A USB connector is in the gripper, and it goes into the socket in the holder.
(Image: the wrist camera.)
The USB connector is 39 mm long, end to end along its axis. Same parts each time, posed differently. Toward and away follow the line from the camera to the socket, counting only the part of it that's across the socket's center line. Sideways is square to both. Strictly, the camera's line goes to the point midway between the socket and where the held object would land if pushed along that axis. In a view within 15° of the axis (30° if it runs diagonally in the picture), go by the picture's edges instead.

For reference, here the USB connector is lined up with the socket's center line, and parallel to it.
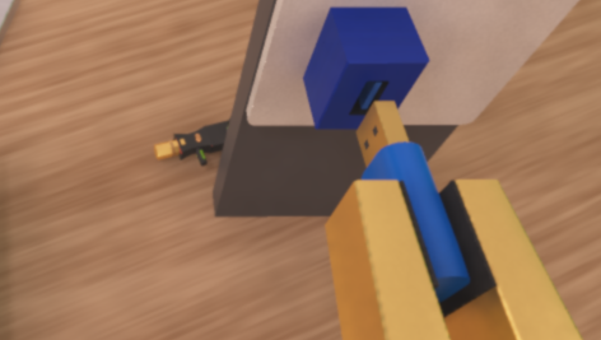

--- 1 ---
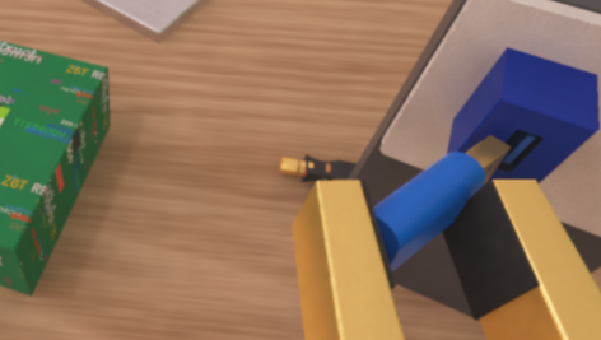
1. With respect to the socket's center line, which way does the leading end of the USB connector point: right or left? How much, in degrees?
24° right
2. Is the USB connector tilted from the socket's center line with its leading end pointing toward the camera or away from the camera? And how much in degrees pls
15° away
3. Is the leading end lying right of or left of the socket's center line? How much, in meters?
0.0043 m left
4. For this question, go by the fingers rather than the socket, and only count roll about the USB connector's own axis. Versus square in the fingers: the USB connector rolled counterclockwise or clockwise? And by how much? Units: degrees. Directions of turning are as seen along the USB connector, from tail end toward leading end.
1° counterclockwise
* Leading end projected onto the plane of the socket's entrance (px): (489, 150)

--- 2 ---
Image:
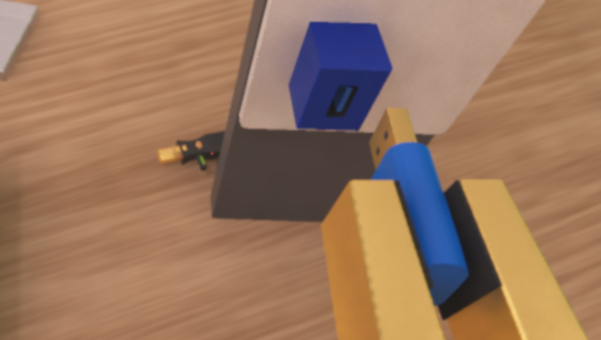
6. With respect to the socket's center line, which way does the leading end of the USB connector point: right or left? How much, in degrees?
2° right
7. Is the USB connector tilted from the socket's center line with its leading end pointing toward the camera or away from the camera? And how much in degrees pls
7° away
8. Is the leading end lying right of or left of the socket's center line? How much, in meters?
0.0084 m right
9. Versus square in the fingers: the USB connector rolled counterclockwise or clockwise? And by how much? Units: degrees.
1° clockwise
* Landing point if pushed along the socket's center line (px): (370, 74)

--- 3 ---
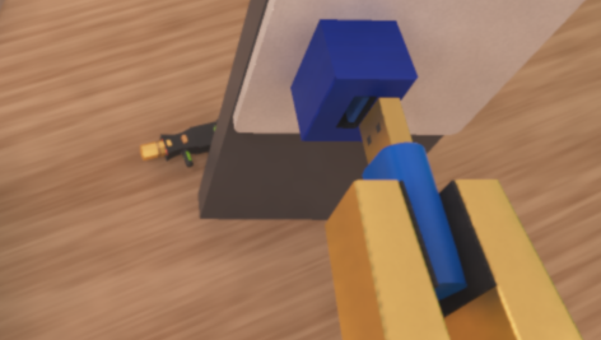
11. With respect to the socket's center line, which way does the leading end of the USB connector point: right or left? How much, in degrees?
2° right
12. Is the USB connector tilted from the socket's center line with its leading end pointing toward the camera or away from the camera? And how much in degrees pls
3° toward
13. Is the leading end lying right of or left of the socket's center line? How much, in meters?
0.0045 m right
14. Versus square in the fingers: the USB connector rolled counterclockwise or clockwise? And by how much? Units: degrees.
0°
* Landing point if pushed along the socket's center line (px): (376, 105)

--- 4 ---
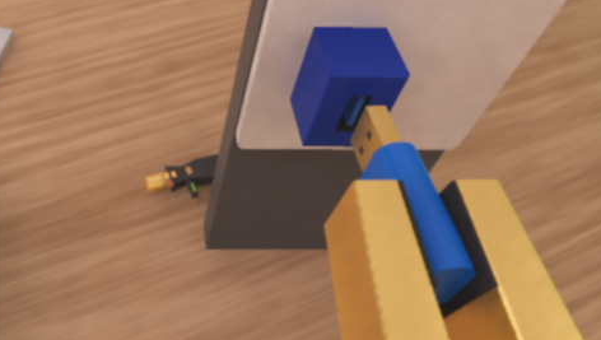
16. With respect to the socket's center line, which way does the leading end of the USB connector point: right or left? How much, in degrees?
1° left
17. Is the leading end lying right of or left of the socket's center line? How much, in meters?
0.0021 m right
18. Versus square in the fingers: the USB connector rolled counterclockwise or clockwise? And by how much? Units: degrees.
0°
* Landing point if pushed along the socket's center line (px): (361, 108)

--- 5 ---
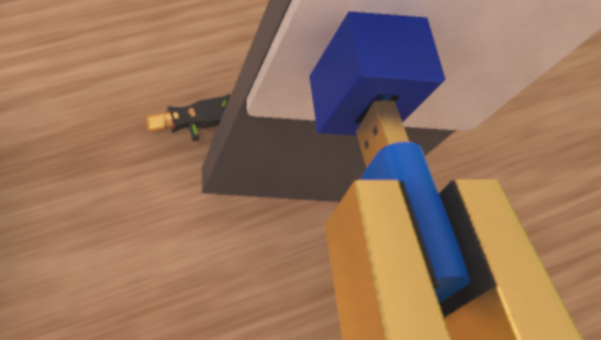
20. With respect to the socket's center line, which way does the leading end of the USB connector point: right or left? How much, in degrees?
5° left
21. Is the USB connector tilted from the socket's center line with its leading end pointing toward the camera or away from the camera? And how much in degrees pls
4° away
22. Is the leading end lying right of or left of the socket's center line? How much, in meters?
0.0007 m left
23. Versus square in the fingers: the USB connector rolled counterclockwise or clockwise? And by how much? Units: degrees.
0°
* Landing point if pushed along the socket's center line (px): (373, 113)

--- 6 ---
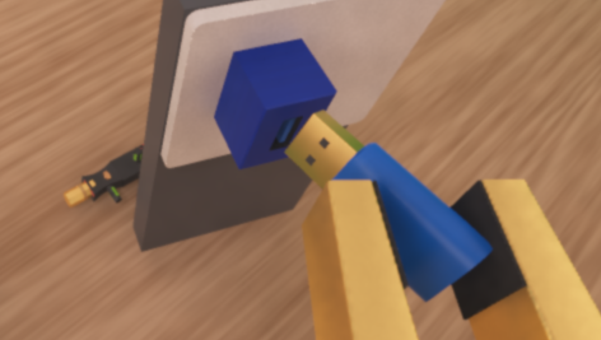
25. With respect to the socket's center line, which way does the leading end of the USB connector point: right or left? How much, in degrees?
16° left
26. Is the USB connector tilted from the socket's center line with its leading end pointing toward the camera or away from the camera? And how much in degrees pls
10° toward
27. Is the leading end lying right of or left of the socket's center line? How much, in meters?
0.0036 m right
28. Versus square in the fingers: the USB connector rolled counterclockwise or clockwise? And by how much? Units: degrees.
25° clockwise
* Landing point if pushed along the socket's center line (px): (295, 117)

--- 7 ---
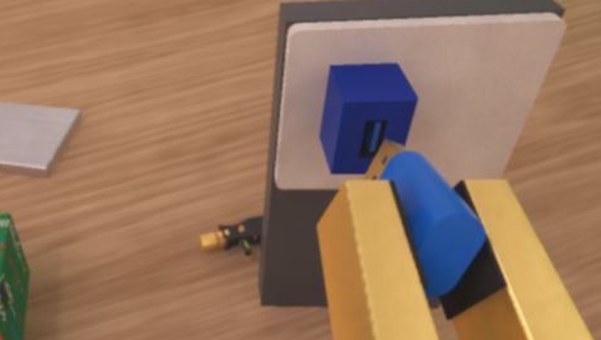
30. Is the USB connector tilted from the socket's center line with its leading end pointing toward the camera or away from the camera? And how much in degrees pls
18° away
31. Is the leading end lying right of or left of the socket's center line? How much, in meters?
0.0002 m left
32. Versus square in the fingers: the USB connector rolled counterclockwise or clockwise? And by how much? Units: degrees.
19° clockwise
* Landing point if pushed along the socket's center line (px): (368, 131)
